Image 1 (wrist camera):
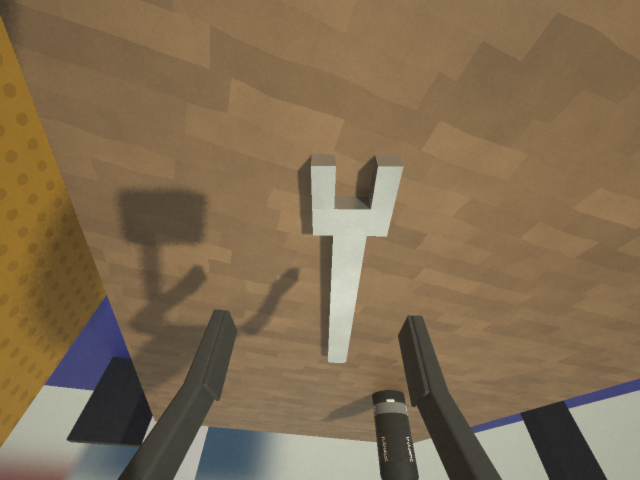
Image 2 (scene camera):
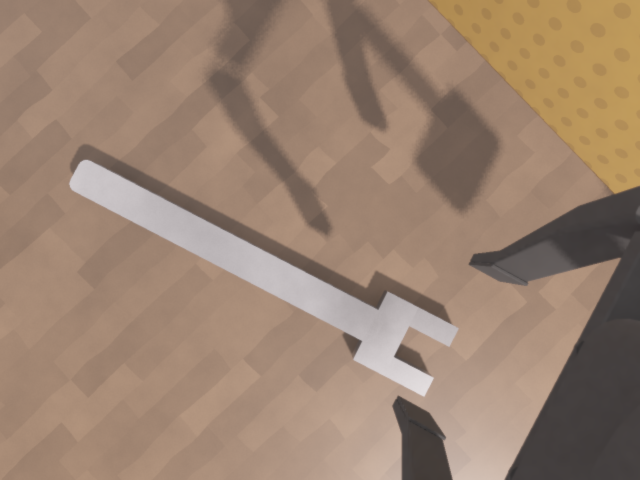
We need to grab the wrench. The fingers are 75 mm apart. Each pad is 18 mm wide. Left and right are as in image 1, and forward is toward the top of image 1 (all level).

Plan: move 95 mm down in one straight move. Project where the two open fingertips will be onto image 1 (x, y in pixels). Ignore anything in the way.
[267, 196] and [375, 199]

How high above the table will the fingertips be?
0 mm

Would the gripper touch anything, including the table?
Yes.
